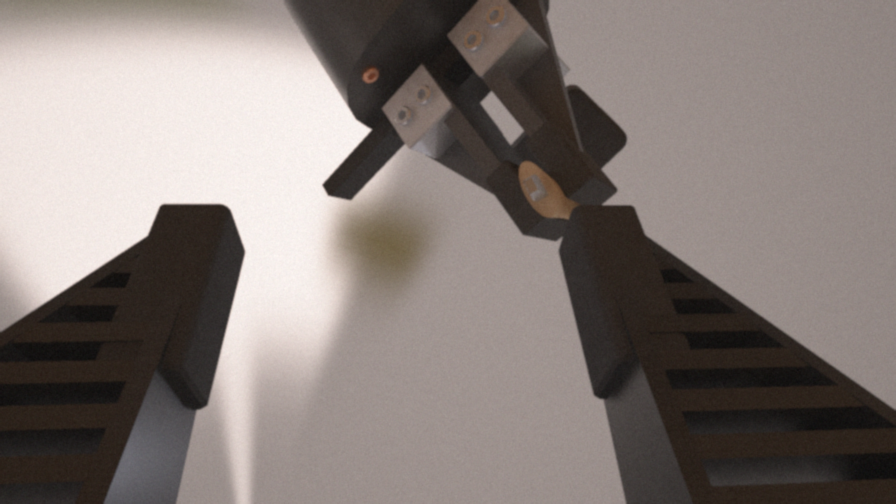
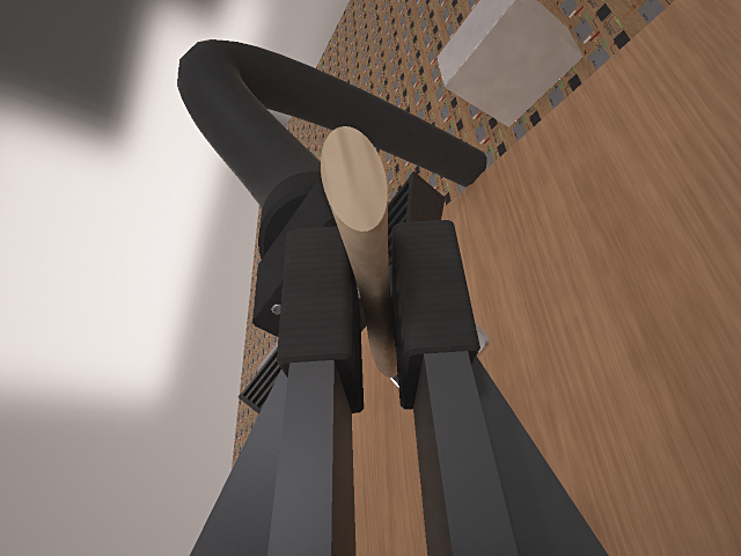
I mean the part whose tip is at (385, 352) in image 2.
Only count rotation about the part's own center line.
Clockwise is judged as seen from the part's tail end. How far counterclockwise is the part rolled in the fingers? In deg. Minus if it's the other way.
+8.6
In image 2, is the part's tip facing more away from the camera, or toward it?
Away
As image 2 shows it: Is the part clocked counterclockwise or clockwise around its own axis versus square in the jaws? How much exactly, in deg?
Counterclockwise, 8.6 degrees
